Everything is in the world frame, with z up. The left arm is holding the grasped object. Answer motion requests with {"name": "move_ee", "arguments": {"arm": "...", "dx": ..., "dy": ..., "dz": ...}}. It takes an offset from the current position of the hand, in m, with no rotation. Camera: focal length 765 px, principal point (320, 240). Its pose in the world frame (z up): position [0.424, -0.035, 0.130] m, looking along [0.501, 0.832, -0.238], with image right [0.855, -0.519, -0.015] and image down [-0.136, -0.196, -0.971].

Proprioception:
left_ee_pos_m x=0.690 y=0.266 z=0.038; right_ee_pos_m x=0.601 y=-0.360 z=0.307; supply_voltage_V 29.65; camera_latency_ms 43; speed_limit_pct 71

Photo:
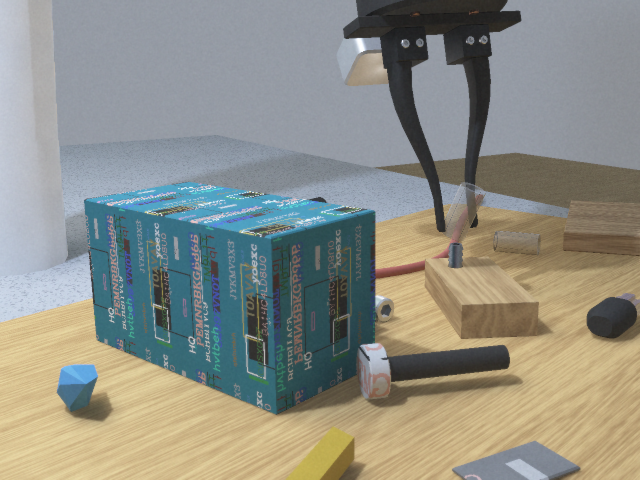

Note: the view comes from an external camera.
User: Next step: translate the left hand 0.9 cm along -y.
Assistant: {"name": "move_ee", "arguments": {"arm": "left", "dx": 0.000, "dy": -0.009, "dz": 0.000}}
